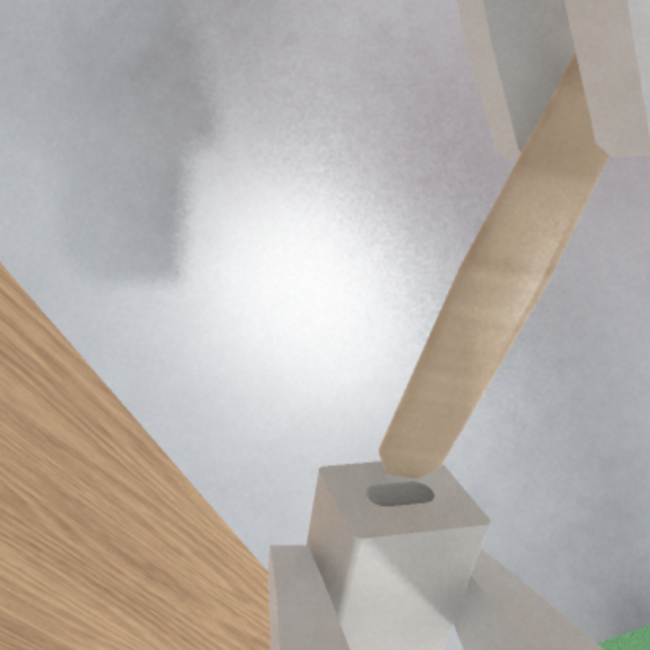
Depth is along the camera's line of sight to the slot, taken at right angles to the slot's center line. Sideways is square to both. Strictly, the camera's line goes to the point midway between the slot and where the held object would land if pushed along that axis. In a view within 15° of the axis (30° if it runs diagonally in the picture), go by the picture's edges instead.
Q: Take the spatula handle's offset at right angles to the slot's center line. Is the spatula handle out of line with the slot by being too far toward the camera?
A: No
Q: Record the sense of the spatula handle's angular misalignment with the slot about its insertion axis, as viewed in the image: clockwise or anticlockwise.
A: clockwise
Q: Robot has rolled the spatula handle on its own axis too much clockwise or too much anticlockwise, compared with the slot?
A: clockwise
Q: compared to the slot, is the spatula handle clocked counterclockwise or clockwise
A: clockwise
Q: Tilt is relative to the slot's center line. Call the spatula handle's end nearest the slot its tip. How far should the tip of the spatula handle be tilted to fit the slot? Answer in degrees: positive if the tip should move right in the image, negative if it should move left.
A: +8°
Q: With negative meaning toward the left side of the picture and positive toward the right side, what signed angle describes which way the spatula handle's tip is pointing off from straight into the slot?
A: -8°
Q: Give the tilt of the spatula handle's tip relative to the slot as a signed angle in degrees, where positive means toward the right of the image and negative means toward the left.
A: -8°
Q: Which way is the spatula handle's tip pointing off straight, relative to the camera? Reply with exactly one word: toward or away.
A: away
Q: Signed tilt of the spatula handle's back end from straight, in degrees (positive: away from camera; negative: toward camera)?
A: -12°
